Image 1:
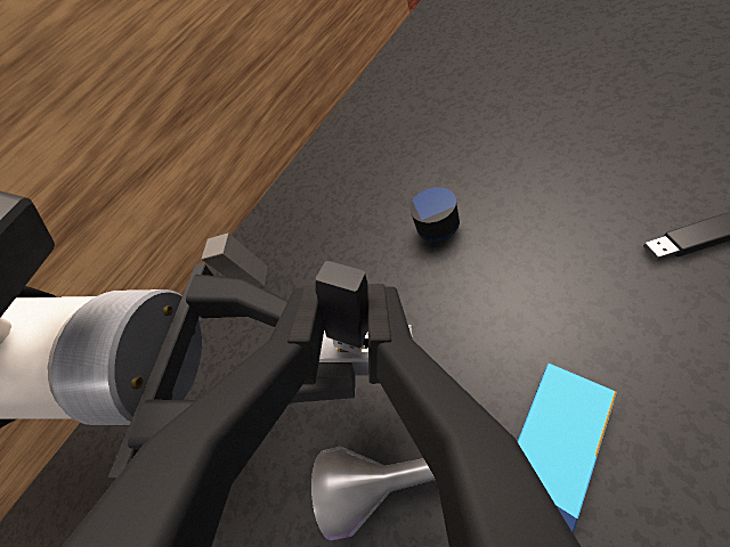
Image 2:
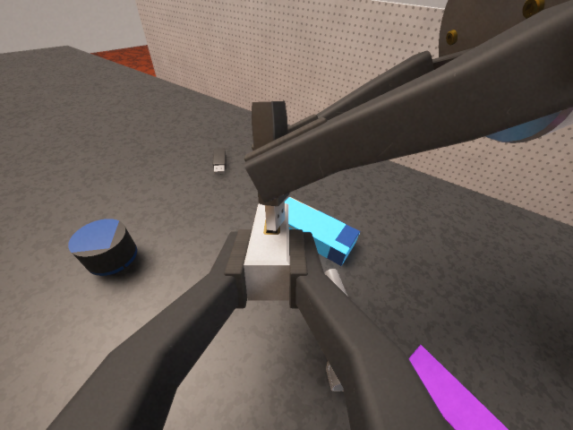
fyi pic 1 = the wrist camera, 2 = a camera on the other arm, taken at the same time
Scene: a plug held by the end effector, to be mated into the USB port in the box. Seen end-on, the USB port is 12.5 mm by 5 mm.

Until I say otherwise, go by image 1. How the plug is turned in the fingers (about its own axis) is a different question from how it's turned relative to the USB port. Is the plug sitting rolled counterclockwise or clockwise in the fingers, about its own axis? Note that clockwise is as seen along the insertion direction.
Clockwise
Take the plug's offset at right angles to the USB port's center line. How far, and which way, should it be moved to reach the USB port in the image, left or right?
2.4 mm right
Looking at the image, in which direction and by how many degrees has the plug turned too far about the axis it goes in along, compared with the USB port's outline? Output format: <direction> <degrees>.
clockwise 19
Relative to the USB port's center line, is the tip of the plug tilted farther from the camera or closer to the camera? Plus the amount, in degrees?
Closer, 1°
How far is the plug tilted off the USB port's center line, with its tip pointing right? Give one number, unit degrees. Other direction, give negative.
-3
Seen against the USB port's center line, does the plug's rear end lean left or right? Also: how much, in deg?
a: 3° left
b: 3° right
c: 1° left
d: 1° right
b
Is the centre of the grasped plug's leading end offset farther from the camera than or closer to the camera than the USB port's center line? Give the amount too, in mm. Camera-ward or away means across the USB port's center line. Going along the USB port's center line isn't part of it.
Closer, 1.4 mm
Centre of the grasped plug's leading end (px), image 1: [348, 346]
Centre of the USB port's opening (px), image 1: [353, 343]
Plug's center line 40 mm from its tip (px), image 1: [342, 293]
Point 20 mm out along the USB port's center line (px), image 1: [349, 323]
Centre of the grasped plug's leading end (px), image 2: [276, 224]
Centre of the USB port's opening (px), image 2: [272, 226]
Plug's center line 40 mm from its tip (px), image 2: [270, 130]
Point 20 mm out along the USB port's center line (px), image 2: [271, 185]
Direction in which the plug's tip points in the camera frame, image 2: [0.03, 0.91, 0.42]
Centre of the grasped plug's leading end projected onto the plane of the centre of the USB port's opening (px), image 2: [276, 228]
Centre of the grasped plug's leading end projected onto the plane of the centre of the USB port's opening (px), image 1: [349, 348]
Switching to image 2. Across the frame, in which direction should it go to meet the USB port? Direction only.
left
